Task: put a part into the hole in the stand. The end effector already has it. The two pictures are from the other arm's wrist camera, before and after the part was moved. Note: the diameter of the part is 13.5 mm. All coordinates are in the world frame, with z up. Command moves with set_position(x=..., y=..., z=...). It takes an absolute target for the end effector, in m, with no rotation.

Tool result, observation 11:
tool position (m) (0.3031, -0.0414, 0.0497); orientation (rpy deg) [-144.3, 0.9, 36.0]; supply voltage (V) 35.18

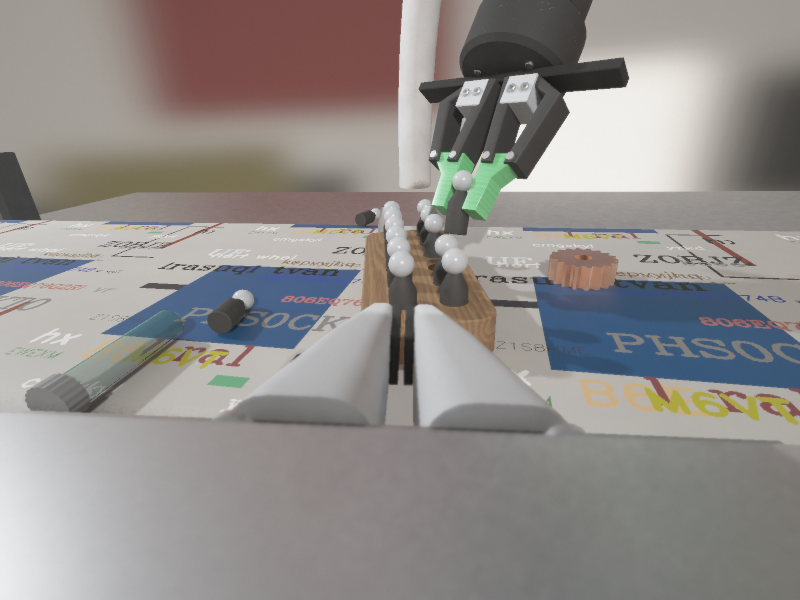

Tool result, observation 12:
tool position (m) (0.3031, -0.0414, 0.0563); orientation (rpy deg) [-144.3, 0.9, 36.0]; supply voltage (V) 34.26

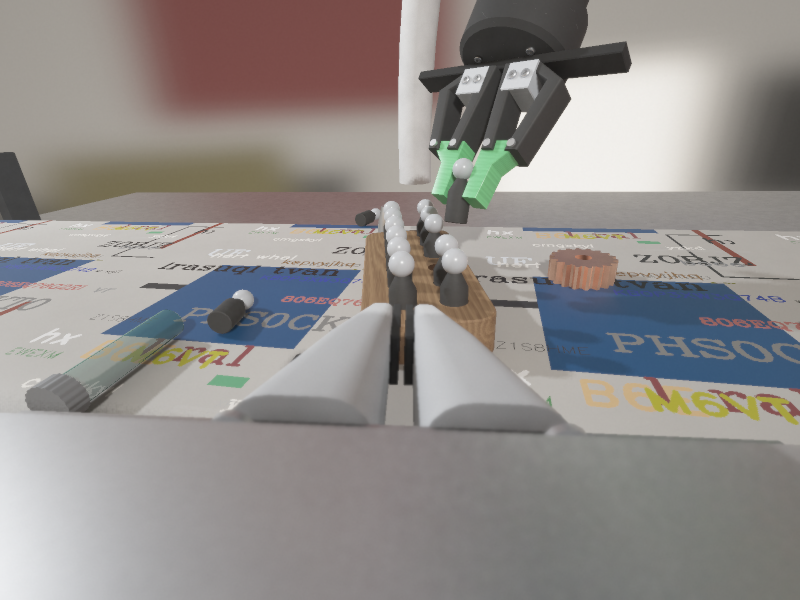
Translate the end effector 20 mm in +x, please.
set_position(x=0.3231, y=-0.0414, z=0.0563)
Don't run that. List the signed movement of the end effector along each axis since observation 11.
(0.0000, 0.0000, 0.0066)
